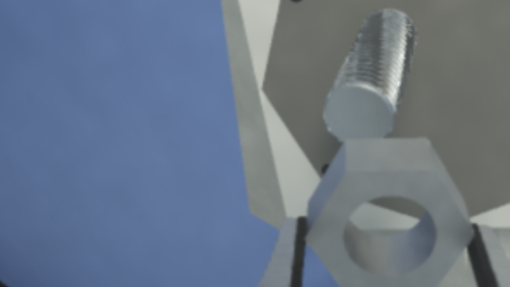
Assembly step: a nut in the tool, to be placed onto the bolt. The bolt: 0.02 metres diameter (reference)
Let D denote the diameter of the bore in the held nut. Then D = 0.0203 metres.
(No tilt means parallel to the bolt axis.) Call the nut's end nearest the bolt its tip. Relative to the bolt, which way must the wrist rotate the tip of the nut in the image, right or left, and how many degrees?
Right, 9 degrees
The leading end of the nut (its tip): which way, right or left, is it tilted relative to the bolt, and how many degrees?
Left, 9°
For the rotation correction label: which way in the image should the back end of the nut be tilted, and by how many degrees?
Left, 9°
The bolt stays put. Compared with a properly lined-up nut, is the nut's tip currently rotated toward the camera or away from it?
The tip is rotated 8° away from the camera.
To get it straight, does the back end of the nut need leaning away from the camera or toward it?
Away from the camera
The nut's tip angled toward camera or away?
away
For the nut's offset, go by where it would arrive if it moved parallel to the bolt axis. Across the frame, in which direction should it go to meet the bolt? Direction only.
left
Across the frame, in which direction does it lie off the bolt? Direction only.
right
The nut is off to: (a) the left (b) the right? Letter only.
b
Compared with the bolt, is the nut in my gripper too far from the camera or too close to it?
It's too far from the camera.
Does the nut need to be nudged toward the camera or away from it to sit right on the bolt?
Toward it
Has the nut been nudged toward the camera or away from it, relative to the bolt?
Away from it
